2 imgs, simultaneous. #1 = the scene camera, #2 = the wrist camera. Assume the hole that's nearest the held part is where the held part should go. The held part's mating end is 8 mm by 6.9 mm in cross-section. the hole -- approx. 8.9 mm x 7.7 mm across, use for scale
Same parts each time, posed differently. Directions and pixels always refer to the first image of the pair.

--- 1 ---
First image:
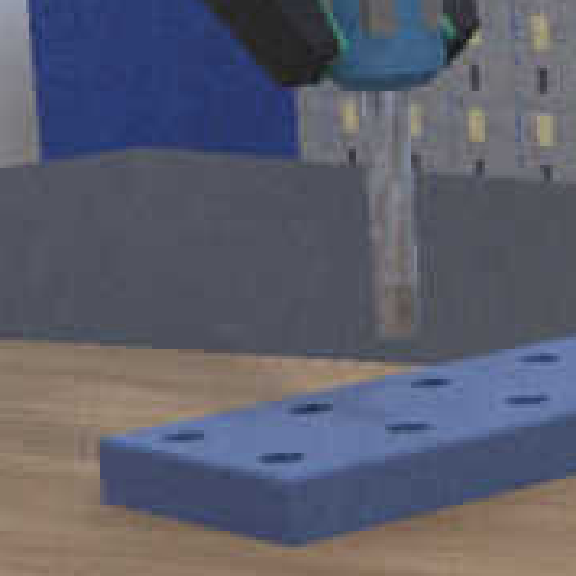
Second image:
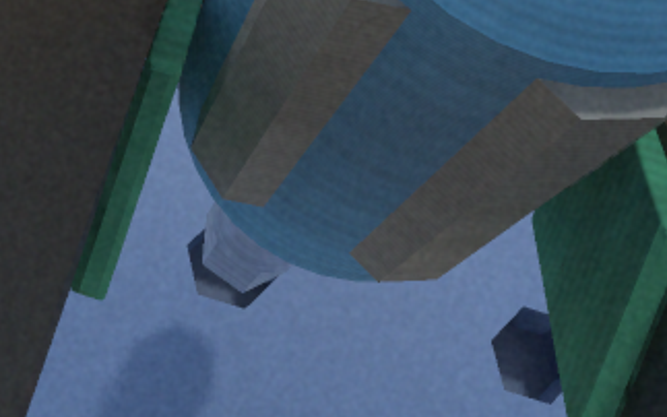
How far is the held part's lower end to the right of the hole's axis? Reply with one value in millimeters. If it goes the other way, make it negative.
-1

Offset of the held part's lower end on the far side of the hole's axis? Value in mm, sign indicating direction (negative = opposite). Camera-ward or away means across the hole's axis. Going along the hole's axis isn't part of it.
2

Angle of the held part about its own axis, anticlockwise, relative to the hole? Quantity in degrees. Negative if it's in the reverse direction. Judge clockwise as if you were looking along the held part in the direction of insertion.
-18

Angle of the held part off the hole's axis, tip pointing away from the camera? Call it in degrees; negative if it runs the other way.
1

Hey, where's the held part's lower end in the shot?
(400, 337)

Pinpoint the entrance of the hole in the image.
(409, 427)

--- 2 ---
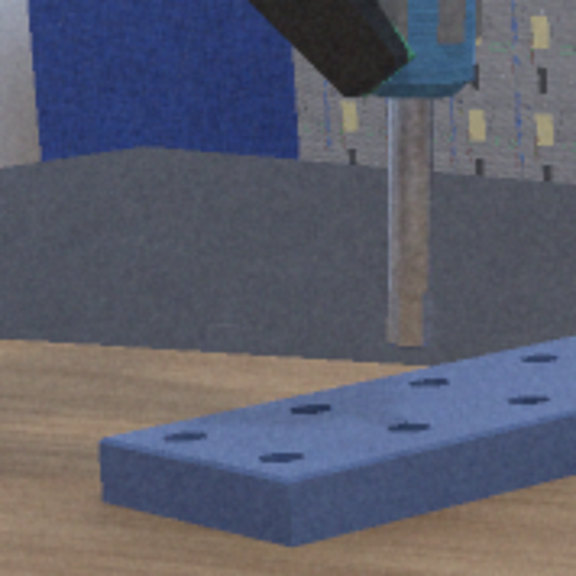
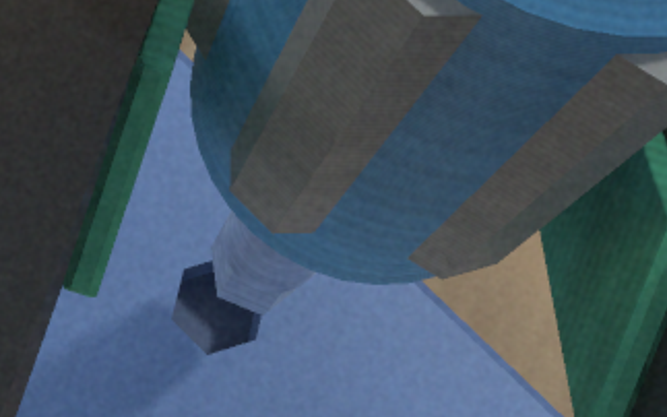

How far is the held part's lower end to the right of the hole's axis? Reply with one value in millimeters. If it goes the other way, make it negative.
1

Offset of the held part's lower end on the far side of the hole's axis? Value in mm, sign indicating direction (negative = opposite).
-2

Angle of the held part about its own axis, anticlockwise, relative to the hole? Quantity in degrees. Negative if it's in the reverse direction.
21

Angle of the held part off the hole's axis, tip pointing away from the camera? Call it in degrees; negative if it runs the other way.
3

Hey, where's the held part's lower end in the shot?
(409, 343)

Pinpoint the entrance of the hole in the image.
(409, 427)

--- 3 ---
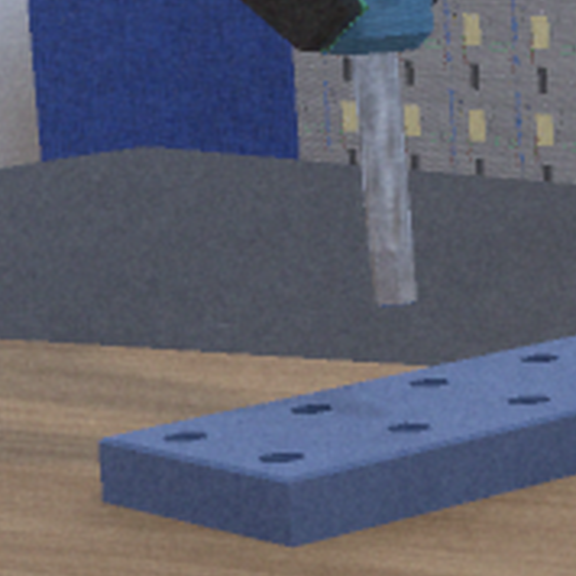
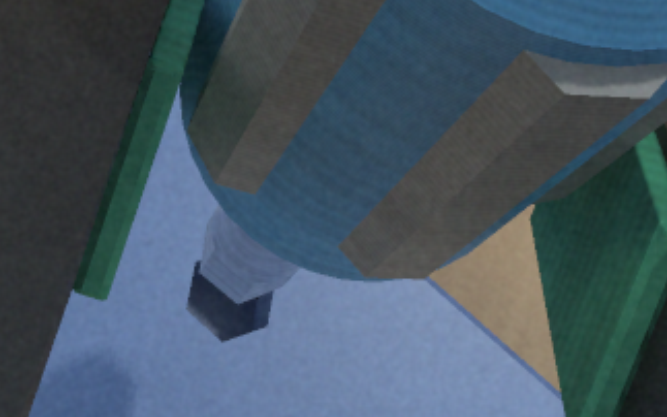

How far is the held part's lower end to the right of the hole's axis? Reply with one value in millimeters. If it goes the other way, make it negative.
-1

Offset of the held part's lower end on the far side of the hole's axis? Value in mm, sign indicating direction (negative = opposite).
3

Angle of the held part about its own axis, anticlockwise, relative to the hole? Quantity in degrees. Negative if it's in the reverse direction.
2

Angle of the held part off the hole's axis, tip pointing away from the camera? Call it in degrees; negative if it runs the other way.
-2

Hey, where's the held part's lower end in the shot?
(395, 303)

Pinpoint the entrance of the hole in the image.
(409, 427)

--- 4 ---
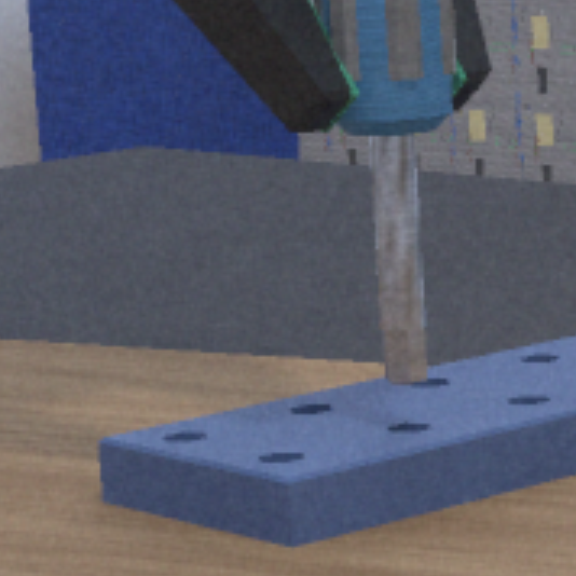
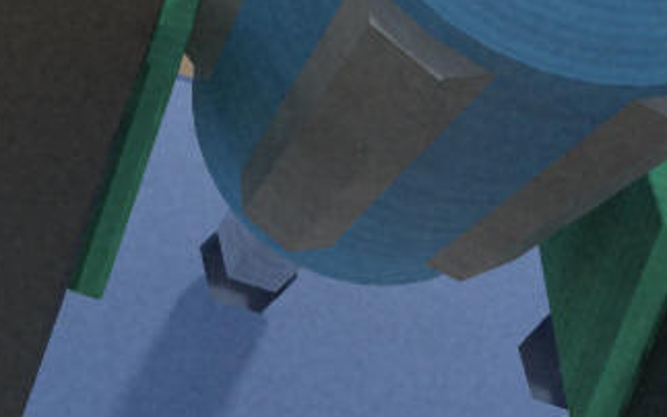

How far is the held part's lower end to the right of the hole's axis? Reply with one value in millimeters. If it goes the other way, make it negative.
0

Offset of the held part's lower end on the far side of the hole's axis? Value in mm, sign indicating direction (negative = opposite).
0

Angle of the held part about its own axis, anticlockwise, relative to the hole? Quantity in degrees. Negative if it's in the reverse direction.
0

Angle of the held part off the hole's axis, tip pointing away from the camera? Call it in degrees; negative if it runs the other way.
0

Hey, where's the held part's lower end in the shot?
(406, 381)

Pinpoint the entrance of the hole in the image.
(409, 427)

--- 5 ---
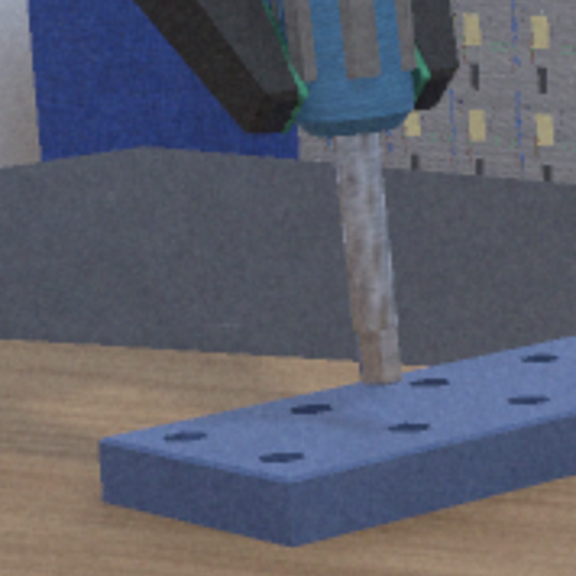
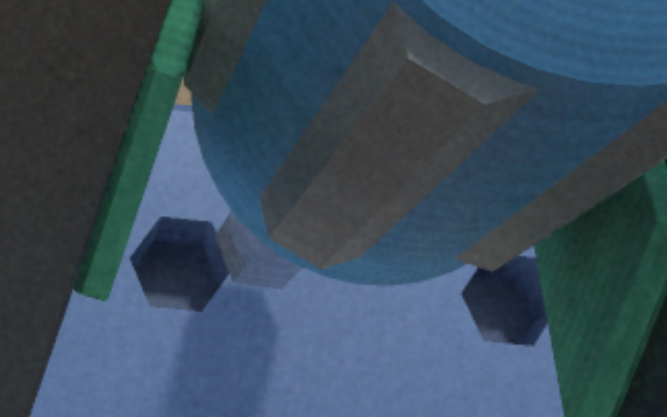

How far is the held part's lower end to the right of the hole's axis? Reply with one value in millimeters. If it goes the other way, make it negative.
-4

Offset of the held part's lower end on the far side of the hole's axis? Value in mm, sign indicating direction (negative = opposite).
-4

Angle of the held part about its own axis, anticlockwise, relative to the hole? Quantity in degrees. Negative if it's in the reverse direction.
-2

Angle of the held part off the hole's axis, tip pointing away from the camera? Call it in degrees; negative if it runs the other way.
0

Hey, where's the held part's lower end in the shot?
(381, 382)

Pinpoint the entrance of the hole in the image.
(409, 427)

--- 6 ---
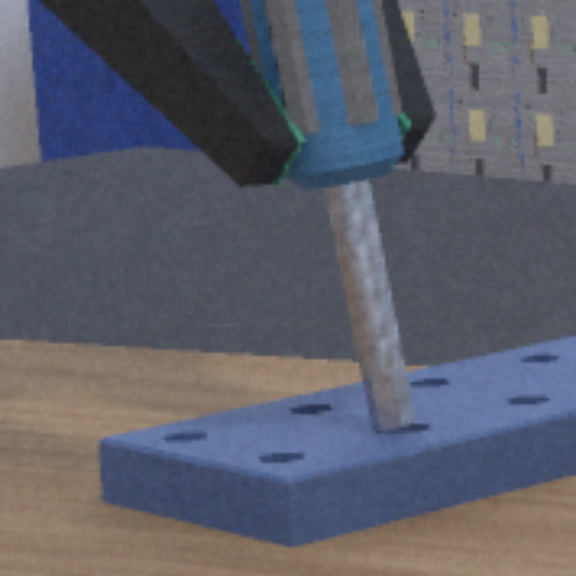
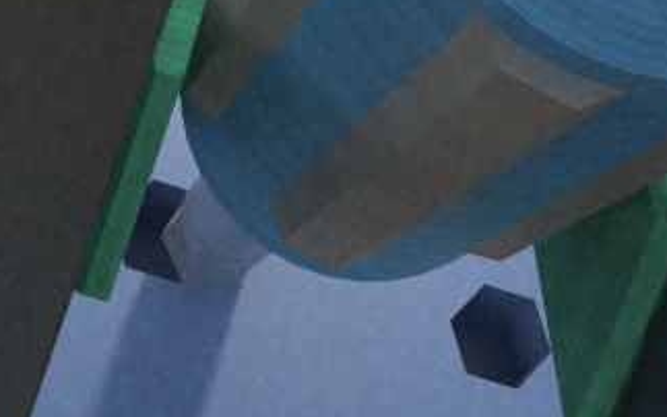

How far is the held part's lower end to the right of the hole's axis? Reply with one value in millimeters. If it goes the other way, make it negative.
-3

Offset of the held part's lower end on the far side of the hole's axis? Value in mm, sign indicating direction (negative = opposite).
-2

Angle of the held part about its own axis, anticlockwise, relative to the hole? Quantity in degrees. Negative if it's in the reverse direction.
14

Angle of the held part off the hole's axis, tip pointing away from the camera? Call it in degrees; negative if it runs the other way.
-2

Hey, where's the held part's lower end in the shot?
(394, 428)

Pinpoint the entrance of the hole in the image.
(409, 427)
